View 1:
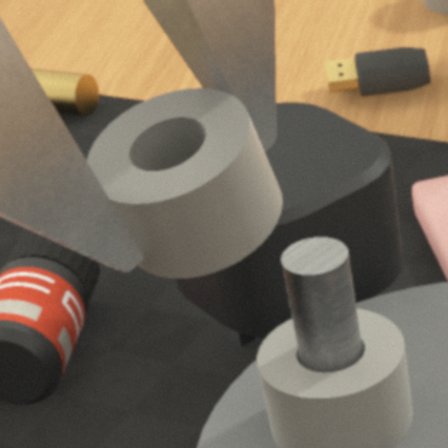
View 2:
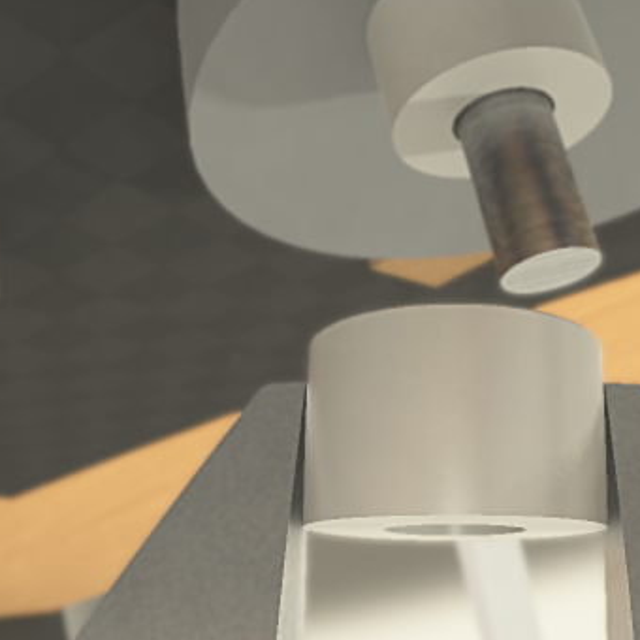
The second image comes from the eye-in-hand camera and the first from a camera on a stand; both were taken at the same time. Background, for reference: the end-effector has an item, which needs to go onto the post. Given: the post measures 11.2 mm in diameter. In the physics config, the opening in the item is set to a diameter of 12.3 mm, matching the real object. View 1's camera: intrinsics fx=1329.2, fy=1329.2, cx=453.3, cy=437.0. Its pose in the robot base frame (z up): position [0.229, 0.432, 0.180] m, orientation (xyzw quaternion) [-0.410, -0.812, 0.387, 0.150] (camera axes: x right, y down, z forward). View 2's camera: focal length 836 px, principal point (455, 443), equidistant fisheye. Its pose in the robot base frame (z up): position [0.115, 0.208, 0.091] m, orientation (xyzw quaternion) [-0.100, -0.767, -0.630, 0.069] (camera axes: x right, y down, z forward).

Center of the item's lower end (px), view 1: (205, 220)
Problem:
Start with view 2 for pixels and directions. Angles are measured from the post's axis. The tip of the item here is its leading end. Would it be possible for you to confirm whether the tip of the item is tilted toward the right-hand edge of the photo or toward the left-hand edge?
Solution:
It is tilted toward the right-hand edge.
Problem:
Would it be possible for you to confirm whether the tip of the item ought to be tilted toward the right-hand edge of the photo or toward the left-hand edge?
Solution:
It ought to be tilted toward the left-hand edge.
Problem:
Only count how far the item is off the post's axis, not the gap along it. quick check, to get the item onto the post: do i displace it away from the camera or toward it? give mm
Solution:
away from the camera, 12.0 mm
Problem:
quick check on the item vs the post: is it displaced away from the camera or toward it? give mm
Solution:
toward the camera, 12.0 mm
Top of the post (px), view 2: (551, 271)
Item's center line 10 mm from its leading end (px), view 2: (455, 461)
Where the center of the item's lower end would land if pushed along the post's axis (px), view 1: (216, 270)
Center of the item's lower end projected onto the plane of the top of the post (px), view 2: (431, 256)
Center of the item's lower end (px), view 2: (455, 351)
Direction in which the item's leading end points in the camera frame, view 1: [0.21, 0.60, 0.77]
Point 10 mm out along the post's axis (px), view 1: (305, 203)
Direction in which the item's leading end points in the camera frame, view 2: [0.00, -0.98, 0.19]
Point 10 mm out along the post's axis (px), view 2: (577, 358)
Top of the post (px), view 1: (314, 255)
